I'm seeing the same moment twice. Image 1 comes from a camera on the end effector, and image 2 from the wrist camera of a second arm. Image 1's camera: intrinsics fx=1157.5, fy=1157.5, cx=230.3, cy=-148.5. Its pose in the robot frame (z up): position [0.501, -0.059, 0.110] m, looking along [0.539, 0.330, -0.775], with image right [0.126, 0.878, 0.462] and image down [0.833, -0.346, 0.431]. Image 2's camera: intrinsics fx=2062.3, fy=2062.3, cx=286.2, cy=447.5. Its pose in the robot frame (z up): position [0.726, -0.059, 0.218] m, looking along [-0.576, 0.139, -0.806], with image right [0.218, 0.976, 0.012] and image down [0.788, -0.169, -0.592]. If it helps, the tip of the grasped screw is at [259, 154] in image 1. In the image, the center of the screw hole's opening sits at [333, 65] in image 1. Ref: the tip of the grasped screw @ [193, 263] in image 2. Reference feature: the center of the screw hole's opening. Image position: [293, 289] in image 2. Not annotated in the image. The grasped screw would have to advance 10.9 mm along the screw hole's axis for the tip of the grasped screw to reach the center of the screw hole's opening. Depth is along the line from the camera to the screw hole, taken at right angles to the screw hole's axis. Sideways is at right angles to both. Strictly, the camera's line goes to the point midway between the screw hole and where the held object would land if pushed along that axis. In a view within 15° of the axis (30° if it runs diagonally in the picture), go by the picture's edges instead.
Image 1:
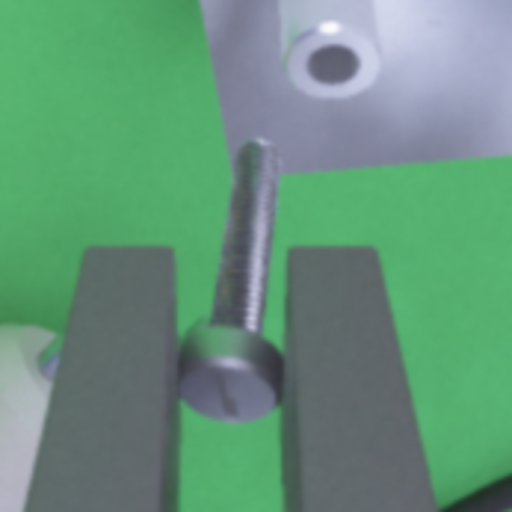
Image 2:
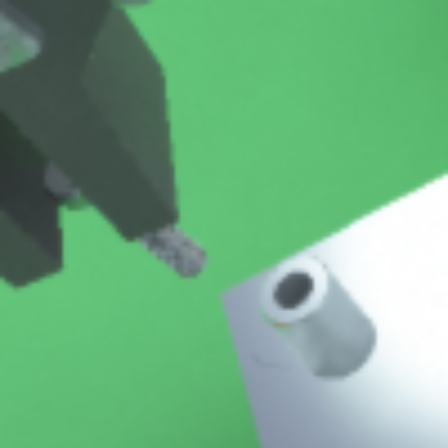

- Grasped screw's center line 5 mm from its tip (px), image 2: [167, 242]
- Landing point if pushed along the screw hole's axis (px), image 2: [239, 311]
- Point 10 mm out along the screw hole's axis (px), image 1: [342, 146]
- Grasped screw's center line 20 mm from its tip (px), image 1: [230, 369]
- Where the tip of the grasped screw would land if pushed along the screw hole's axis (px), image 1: [257, 65]
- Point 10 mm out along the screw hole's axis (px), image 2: [253, 244]
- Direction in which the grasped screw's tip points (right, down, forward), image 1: [0.12, -0.55, 0.83]
